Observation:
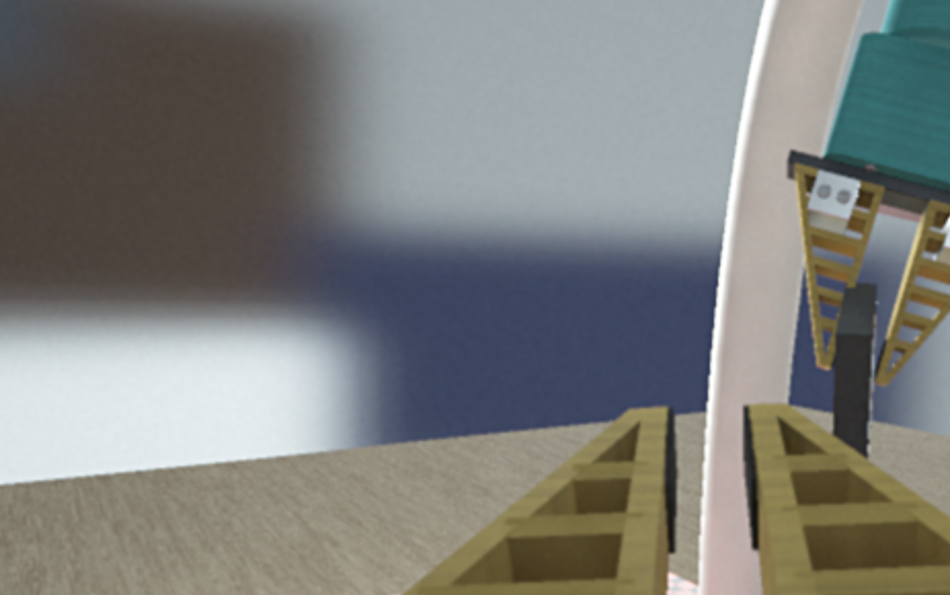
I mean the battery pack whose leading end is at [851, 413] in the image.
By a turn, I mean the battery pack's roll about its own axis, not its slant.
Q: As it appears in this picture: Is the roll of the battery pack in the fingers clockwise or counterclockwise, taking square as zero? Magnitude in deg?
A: counterclockwise, 14.4°
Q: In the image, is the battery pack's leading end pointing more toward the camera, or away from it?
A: toward
